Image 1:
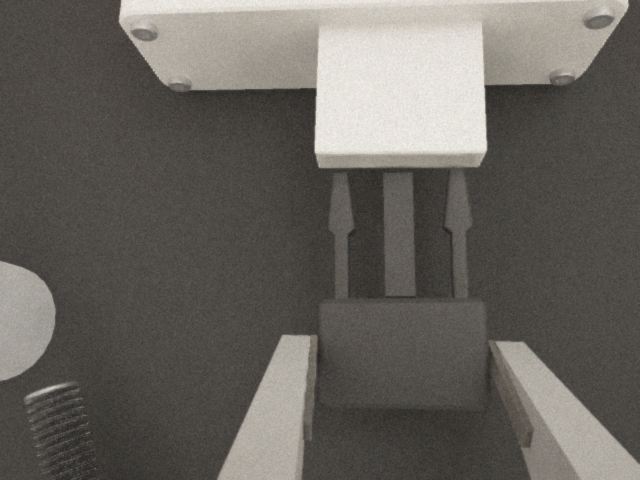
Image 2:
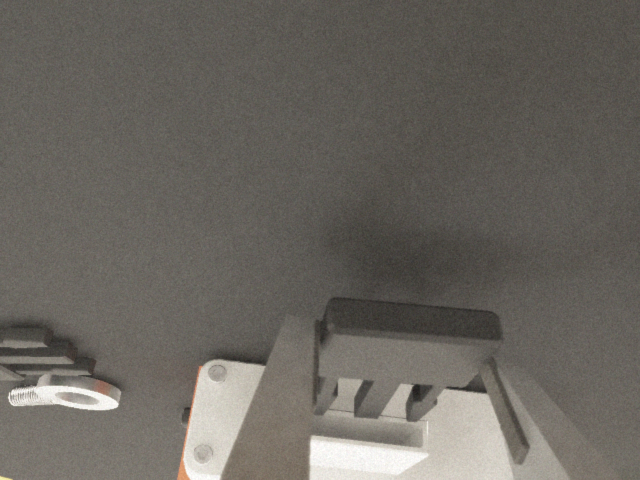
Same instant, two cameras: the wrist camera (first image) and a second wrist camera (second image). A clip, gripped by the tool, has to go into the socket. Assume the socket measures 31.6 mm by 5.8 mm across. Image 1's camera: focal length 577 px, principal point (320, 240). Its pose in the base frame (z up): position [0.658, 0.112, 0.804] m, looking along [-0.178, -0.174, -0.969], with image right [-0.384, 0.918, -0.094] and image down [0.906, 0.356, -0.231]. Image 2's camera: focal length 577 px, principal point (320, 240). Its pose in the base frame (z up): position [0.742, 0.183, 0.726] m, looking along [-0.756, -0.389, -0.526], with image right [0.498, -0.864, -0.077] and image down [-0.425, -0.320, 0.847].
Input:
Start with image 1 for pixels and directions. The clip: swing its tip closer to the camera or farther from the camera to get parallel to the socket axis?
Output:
Farther

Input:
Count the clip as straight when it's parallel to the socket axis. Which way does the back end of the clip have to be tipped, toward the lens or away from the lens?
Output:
Toward the lens

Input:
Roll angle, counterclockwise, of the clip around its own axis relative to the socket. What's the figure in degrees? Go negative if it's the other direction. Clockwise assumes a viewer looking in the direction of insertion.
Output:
2

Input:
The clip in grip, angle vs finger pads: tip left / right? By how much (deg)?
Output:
Left, 2°

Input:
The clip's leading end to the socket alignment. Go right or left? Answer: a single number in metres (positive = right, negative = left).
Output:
0.0002

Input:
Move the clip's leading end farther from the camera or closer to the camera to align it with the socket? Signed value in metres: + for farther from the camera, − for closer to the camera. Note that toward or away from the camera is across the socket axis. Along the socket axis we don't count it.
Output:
-0.0050

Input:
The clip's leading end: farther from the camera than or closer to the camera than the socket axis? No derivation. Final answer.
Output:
Farther

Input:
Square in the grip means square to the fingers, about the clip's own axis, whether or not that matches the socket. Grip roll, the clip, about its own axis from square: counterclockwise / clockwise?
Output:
Counterclockwise

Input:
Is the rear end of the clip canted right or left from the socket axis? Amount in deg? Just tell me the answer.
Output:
Right, 1°

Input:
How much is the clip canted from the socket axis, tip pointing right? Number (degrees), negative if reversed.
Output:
-1
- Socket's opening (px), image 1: (398, 160)
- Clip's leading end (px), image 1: (397, 173)
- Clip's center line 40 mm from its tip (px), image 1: (401, 360)
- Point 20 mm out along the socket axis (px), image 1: (398, 253)
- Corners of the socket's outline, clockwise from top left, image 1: (322, 156), (477, 155), (473, 165), (325, 166)
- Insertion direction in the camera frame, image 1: [0.03, -0.97, 0.23]
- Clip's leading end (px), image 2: (365, 409)
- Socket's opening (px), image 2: (363, 429)
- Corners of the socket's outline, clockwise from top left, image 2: (304, 411), (423, 425), (423, 448), (302, 434)
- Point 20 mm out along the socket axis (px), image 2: (383, 409)
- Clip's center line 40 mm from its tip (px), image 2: (404, 341)
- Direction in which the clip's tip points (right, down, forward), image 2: [-0.14, 0.58, 0.80]
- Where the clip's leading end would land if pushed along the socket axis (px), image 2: (364, 410)
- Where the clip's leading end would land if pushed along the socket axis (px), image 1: (397, 169)

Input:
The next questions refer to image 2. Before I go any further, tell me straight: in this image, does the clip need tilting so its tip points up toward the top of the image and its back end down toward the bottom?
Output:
Yes
